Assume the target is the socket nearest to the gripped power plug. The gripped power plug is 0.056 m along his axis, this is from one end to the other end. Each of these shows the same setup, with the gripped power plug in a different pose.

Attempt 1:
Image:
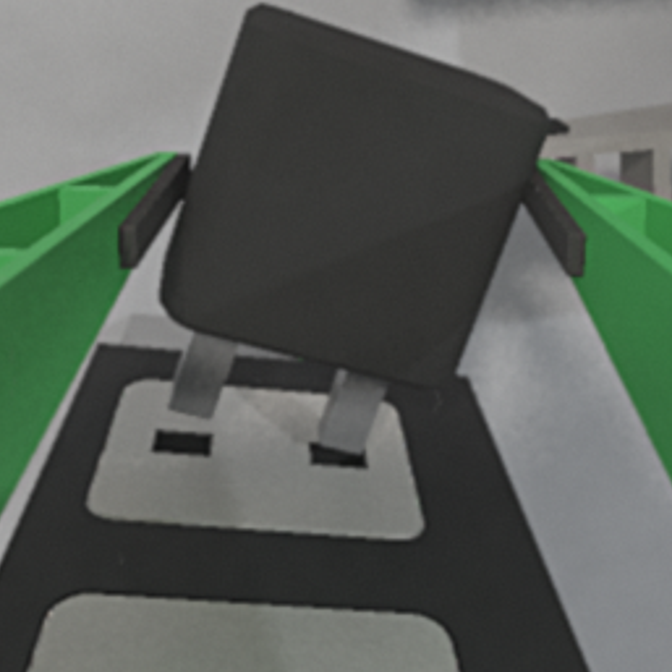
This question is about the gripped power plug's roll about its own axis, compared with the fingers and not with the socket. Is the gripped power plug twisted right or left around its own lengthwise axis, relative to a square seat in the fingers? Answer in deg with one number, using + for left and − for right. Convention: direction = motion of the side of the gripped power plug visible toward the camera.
-9

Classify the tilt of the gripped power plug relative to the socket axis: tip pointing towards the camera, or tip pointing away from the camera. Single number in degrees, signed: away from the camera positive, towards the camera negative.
-1

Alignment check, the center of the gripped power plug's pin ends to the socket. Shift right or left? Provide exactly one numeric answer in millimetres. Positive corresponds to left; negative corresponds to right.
0.1

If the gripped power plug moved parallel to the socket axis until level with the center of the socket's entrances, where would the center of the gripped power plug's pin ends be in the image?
(262, 449)

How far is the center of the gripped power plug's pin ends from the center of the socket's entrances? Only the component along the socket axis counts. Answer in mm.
3.4 mm

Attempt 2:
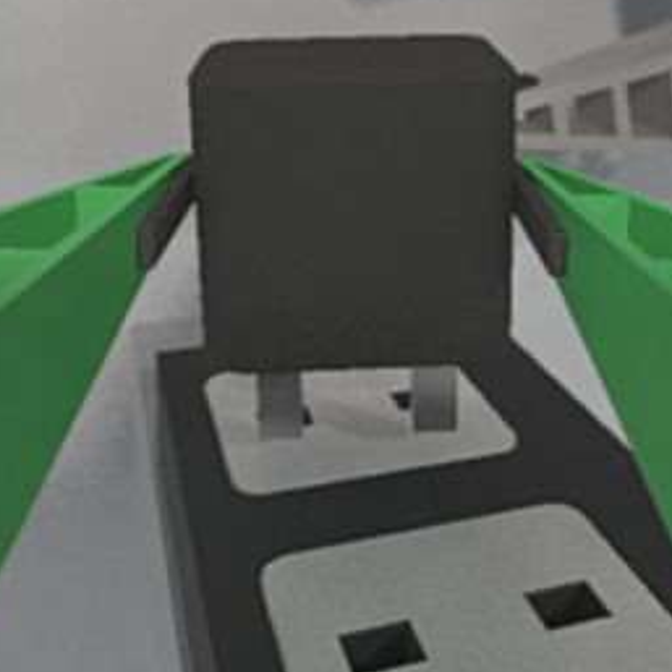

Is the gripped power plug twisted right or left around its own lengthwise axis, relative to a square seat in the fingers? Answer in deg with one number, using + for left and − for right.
-3

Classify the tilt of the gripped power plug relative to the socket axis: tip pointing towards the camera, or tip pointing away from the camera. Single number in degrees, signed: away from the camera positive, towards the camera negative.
3

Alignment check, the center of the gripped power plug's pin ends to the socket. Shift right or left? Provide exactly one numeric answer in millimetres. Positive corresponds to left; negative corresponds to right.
0.7

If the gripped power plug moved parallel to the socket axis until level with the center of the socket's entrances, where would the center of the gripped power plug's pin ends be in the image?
(357, 448)

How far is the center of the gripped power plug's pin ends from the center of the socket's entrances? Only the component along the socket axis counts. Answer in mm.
2.9 mm

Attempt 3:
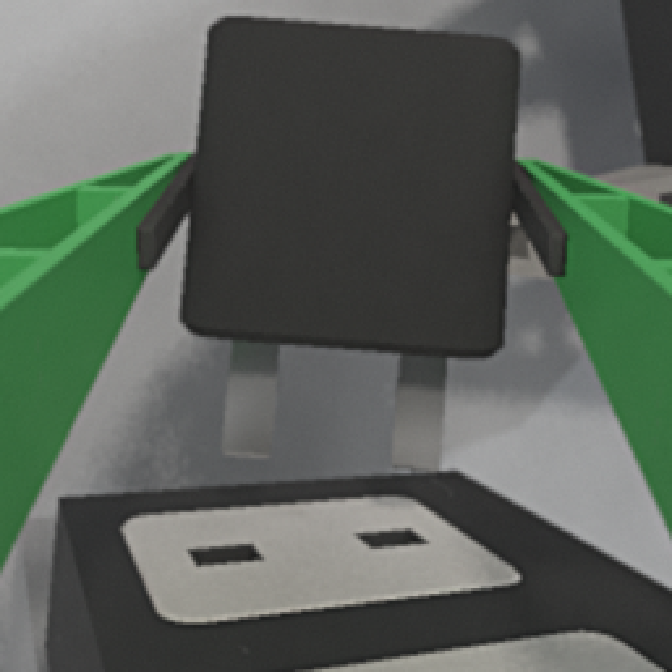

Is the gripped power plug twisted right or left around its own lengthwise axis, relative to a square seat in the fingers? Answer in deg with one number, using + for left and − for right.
0

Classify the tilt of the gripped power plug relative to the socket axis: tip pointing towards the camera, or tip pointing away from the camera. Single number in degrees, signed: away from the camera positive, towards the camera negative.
2

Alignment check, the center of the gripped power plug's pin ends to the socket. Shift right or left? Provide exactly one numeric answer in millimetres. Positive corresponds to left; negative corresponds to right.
2.0

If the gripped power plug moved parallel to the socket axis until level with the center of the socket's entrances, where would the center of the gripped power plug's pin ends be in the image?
(327, 535)

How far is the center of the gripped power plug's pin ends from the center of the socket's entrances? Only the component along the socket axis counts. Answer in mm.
9.4 mm

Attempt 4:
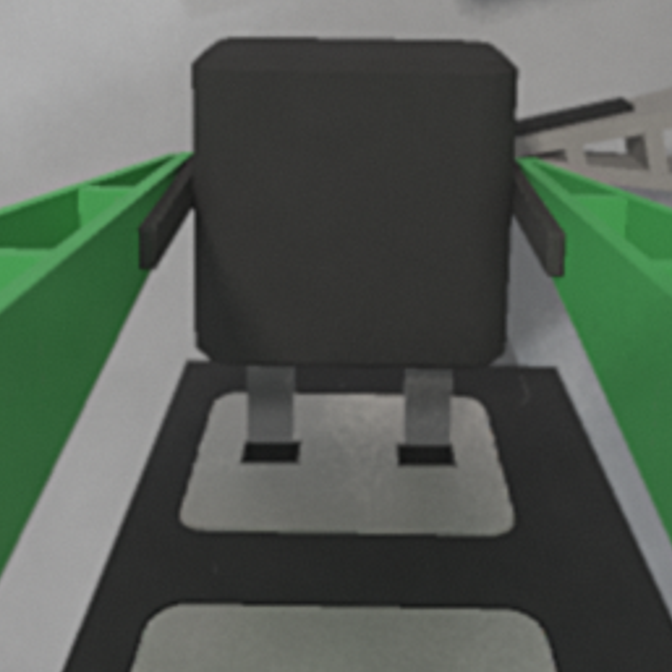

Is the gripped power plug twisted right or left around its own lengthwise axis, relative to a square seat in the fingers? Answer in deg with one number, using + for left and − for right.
0

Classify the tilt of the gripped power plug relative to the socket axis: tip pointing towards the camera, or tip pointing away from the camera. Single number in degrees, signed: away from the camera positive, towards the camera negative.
0

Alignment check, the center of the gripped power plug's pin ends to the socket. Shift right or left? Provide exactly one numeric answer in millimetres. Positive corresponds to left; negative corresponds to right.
0.0

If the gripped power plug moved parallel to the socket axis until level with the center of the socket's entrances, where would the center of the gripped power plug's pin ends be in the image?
(348, 453)

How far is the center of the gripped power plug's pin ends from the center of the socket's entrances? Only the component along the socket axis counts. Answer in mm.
2.3 mm

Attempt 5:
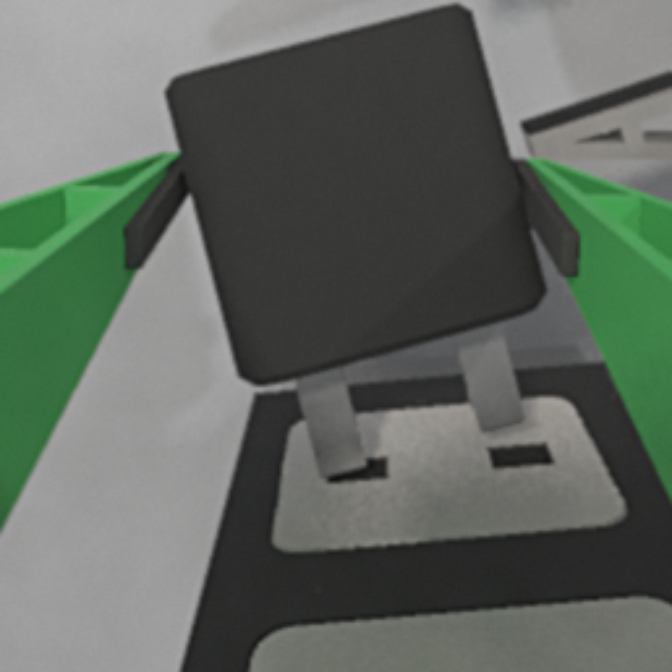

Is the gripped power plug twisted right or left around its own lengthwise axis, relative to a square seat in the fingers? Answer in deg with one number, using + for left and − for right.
-2

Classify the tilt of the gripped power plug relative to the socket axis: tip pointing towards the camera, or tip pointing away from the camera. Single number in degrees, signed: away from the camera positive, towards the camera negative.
-6

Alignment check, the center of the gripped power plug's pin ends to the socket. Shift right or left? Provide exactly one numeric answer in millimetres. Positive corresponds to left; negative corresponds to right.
-2.0

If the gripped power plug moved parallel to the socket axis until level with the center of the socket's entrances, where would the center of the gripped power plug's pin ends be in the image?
(424, 464)

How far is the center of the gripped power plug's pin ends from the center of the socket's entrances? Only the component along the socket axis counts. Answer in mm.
2.5 mm

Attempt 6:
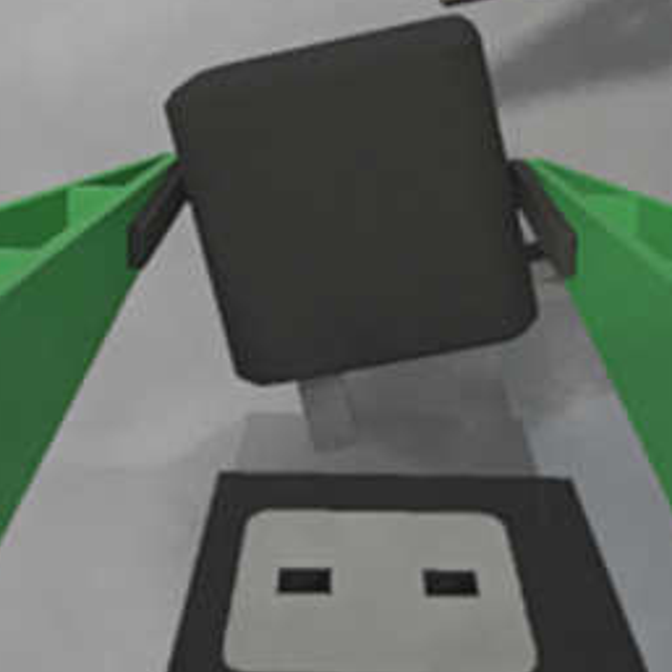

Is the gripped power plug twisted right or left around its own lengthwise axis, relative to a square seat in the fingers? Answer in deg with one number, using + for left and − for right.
3

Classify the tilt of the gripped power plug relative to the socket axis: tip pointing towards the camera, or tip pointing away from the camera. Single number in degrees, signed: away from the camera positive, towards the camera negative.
1

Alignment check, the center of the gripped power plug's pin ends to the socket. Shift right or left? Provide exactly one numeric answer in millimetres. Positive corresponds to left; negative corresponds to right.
4.7

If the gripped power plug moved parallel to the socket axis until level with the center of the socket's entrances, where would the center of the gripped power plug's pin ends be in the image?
(408, 601)

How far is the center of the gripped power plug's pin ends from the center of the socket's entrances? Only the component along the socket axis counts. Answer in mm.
26.7 mm
